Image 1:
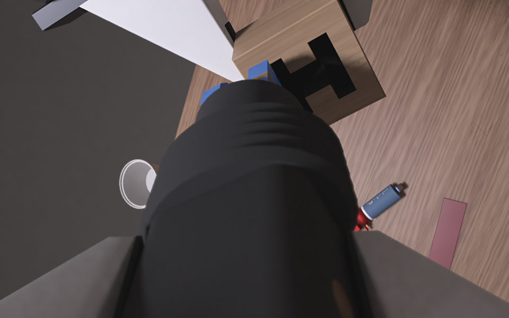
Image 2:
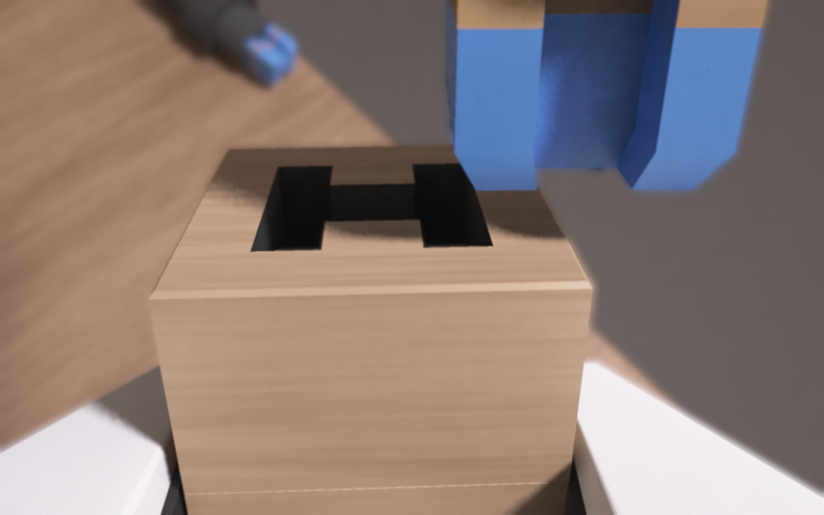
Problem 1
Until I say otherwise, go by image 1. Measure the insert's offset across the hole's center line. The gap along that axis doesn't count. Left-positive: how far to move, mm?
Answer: -15.9 mm

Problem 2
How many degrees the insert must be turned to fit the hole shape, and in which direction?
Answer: 3° counterclockwise

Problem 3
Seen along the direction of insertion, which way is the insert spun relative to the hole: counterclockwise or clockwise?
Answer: It's spun clockwise.

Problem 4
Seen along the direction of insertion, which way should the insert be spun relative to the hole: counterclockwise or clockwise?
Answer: It should be spun counterclockwise.

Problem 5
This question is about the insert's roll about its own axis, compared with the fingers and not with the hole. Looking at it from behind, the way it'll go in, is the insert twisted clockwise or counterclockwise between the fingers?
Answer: counterclockwise

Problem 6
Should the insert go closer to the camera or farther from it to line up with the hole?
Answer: Closer

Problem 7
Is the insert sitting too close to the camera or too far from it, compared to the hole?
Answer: Too far

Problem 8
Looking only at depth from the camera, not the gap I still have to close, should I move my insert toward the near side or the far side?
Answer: Toward the near side.
